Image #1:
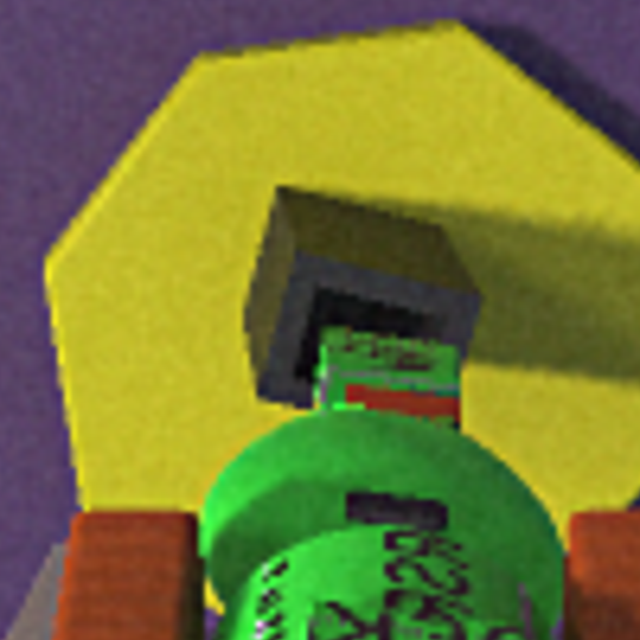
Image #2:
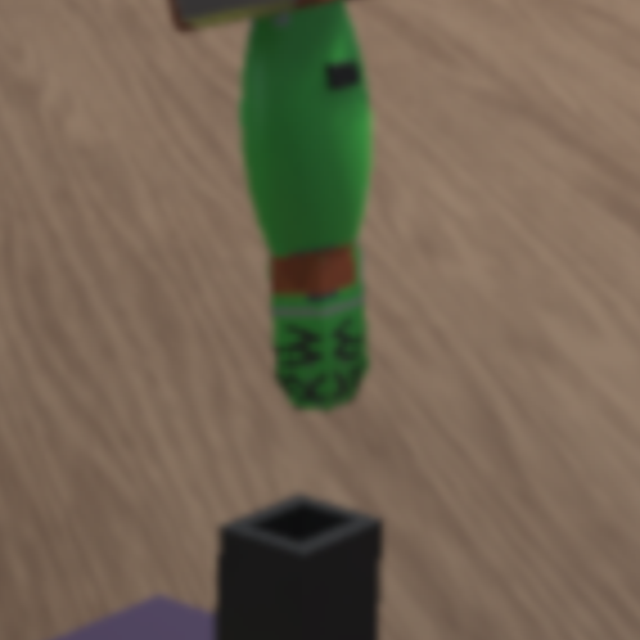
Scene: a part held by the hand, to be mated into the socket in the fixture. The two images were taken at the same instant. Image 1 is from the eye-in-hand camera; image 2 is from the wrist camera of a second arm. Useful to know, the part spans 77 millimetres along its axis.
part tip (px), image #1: (383, 362)
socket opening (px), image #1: (369, 348)
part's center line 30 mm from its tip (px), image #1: (383, 581)
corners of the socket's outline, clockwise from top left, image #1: (316, 285), (448, 318), (421, 410), (291, 378)
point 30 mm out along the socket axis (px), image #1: (412, 469)
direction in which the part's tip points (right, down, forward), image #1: [0.00, -0.45, 0.89]
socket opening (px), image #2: (301, 522)
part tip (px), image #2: (324, 405)
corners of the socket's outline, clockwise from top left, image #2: (246, 526), (303, 502), (356, 519), (300, 543)
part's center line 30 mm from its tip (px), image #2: (304, 81)
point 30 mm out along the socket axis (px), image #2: (316, 209)
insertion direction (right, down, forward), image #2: [-0.04, 0.99, 0.16]
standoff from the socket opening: 11.6 mm
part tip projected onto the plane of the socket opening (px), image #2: (318, 525)
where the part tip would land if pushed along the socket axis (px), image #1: (368, 322)
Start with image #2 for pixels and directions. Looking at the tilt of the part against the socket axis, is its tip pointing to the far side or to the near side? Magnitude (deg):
near side, 7.4°
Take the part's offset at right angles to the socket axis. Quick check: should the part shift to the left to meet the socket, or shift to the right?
It should shift to the left.
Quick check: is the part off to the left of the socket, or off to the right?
It's off to the right.
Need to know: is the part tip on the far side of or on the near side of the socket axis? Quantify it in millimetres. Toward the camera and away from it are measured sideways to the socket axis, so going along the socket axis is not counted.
near side, 0.6 mm
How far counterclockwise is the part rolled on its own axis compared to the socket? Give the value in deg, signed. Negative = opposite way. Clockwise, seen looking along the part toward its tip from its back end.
+7.0
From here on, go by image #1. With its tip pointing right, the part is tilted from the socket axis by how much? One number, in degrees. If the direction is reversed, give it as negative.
+4.7
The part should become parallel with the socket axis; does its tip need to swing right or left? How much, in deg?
left, 4.7°
